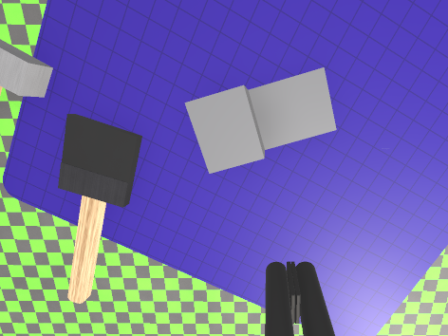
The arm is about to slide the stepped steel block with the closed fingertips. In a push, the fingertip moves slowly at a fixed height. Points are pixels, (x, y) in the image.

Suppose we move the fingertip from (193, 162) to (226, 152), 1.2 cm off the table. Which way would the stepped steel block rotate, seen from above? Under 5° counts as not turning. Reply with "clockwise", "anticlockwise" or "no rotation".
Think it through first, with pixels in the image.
In the image, it goes mostly right.
The center of mass is at (246, 124).
The push's line passes below the center of mass.
Pushing right, below the center of mass, turns it counterclockwise.
Answer: anticlockwise
